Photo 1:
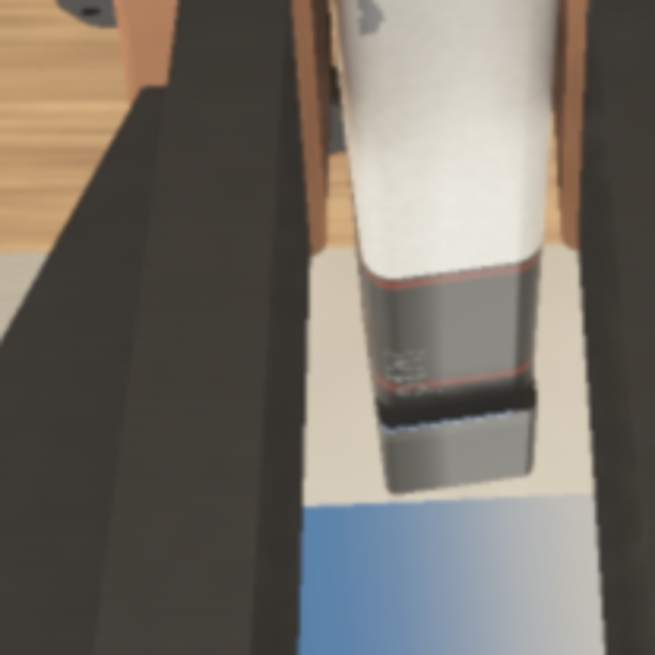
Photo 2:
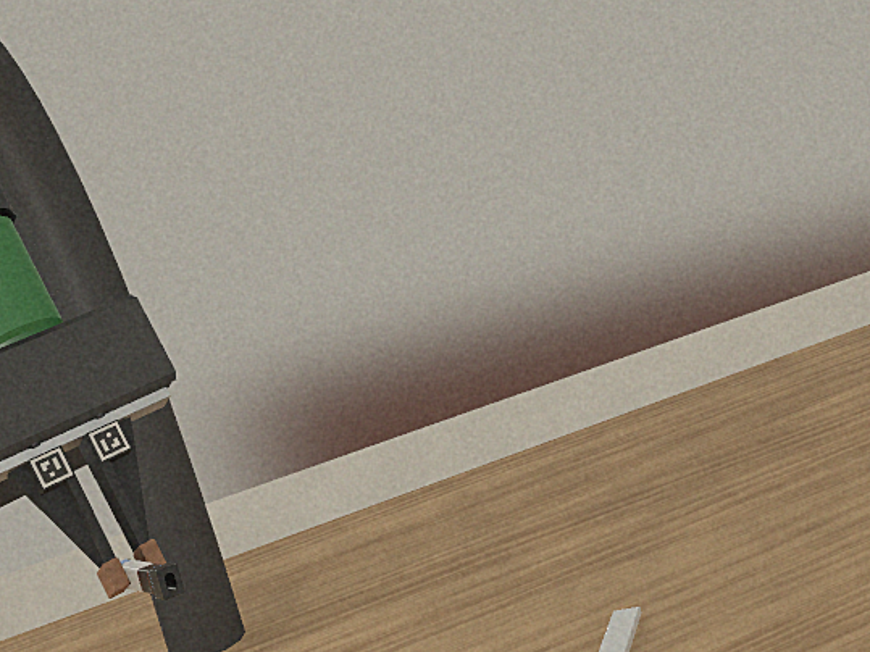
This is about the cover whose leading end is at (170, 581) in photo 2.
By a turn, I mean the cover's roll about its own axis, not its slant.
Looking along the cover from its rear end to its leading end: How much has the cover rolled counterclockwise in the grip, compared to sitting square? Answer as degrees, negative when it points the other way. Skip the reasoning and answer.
7
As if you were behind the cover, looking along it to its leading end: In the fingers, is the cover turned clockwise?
no
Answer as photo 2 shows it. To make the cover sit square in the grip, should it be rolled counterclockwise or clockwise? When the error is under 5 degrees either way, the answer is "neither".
counterclockwise
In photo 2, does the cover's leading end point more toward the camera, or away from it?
toward
